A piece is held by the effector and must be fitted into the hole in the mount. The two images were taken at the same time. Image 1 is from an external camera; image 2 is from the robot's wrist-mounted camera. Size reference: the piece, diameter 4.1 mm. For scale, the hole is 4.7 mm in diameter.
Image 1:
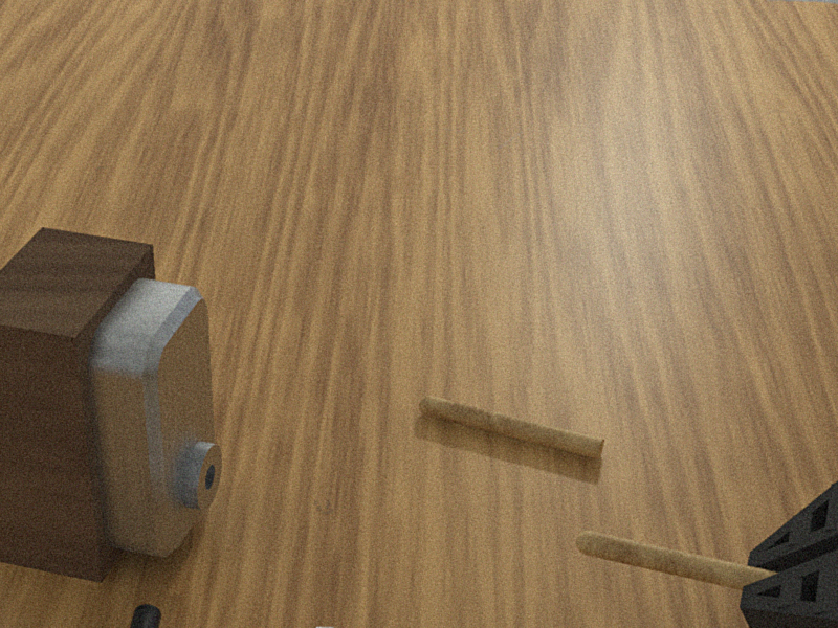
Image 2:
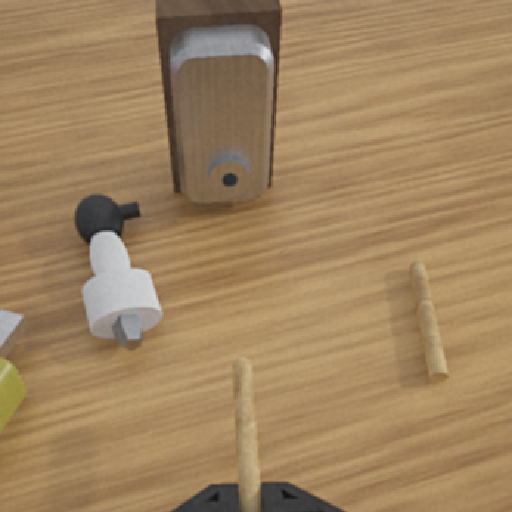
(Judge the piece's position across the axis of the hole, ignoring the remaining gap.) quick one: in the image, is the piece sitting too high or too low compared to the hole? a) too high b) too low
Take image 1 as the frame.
a

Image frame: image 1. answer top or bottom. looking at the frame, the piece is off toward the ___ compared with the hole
top

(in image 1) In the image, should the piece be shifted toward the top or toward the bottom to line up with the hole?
Toward the bottom

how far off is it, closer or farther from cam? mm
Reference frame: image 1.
closer, 4.1 mm

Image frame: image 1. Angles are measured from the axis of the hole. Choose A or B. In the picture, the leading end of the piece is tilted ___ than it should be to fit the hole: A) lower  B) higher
B

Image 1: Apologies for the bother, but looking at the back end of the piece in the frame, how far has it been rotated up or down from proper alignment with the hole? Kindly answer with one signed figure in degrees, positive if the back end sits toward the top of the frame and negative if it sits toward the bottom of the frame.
-2°

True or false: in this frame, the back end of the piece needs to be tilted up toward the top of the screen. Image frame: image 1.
True
